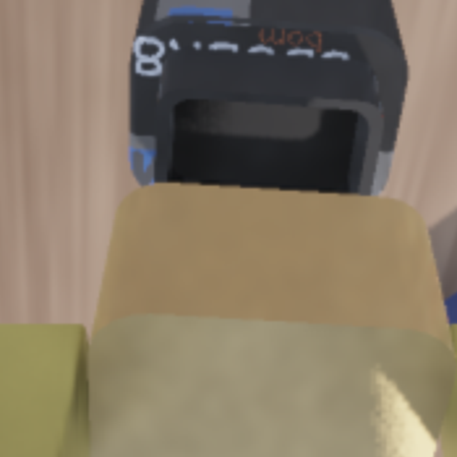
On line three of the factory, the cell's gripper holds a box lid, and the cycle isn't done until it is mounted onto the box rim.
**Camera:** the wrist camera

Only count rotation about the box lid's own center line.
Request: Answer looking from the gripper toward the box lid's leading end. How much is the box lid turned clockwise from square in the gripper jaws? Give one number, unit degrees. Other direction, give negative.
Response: 5
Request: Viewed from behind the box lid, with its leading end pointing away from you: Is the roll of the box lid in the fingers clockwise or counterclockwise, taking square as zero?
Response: clockwise
